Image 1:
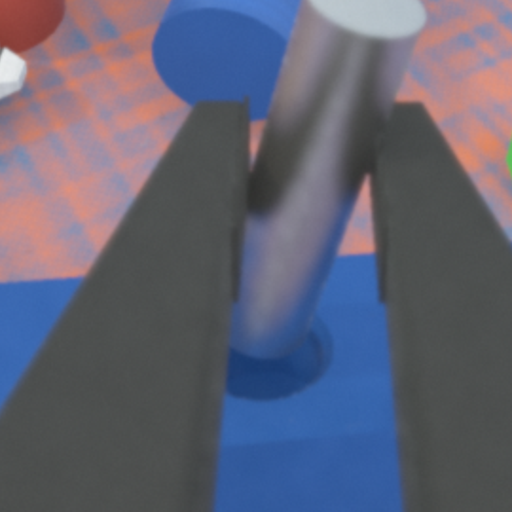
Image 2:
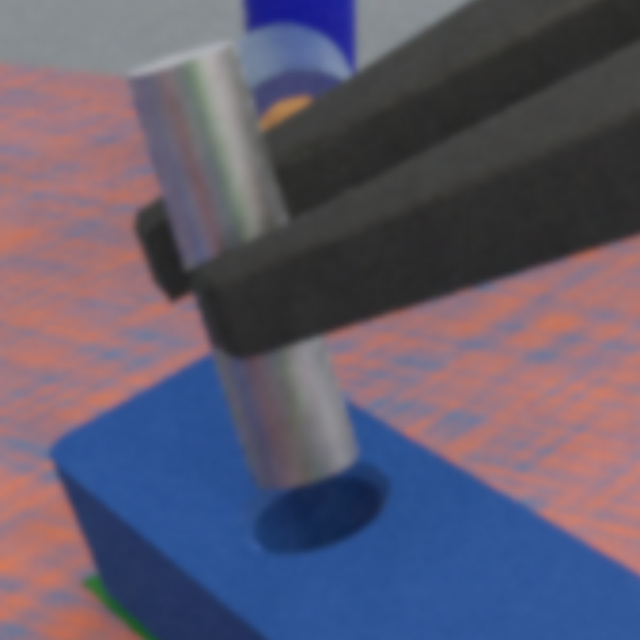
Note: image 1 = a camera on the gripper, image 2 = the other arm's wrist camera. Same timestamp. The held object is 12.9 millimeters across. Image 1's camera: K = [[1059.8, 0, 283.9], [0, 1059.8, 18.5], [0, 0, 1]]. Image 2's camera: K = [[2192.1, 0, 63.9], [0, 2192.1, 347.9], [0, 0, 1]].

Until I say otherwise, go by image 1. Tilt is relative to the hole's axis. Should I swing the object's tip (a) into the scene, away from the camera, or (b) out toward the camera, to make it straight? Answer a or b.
b

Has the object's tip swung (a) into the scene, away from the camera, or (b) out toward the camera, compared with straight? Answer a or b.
a

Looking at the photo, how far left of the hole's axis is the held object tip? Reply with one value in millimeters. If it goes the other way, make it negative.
0

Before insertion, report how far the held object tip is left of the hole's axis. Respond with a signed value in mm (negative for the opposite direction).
0

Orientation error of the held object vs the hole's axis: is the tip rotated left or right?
left

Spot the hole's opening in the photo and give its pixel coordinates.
(263, 346)

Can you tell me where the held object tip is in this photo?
(259, 317)

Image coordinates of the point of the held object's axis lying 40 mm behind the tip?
(341, 72)

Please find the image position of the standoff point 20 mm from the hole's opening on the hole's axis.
(260, 224)

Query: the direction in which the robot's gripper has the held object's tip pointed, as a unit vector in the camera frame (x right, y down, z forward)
[-0.24, 0.81, 0.53]

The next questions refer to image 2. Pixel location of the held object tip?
(305, 467)

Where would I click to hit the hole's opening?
(314, 506)

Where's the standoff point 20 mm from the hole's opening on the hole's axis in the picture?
(263, 364)

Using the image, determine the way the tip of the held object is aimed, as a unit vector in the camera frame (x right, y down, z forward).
[0.30, 0.93, 0.19]

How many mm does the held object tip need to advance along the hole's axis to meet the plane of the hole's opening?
6 mm

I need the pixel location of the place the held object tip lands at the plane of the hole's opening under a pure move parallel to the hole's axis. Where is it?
(318, 506)

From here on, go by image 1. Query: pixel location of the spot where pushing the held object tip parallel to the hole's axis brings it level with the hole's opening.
(260, 349)

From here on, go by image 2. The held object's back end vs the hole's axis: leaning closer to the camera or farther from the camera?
farther

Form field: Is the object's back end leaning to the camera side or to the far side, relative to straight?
The back end leans 15° to the far side.
